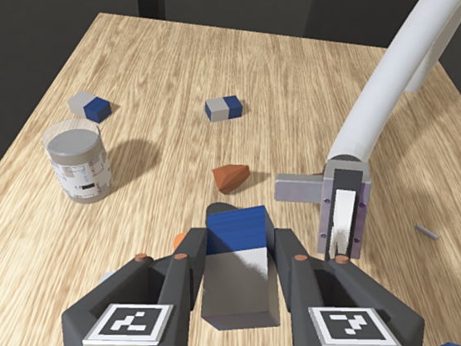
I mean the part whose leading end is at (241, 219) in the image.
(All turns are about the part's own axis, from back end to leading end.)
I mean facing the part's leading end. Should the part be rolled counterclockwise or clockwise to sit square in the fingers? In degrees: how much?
18° counterclockwise
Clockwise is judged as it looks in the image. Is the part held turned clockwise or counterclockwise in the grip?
Counterclockwise
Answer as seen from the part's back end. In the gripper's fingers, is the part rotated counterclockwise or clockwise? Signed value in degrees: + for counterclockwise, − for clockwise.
+18
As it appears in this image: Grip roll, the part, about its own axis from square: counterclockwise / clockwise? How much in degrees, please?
18° counterclockwise
